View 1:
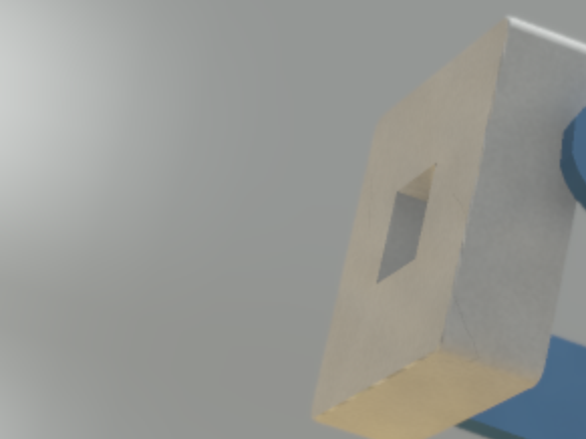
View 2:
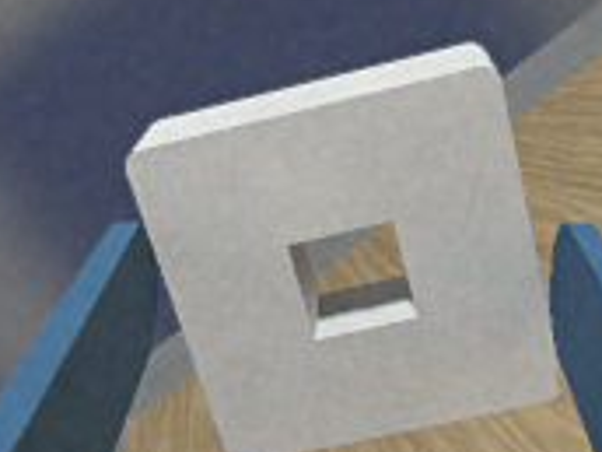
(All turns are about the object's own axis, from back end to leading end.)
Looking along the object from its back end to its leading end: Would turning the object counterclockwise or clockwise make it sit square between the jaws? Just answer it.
clockwise
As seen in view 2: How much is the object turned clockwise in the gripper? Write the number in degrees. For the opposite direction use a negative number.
-14.2
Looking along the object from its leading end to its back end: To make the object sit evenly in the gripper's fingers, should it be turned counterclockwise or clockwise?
counterclockwise
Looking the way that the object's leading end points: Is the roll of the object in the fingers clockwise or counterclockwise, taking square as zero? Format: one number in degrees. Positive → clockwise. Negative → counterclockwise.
-14.2
